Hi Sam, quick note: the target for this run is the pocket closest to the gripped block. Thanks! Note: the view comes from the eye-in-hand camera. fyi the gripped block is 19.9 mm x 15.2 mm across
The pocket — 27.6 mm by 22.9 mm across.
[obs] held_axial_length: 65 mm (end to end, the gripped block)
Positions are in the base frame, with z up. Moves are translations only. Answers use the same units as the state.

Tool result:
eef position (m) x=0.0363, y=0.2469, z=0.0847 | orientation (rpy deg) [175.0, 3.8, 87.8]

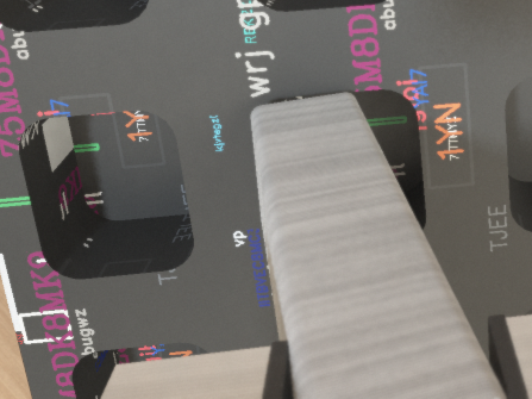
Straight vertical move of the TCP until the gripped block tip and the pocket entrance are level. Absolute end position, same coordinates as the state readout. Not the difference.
x=0.0363, y=0.2469, z=0.0815
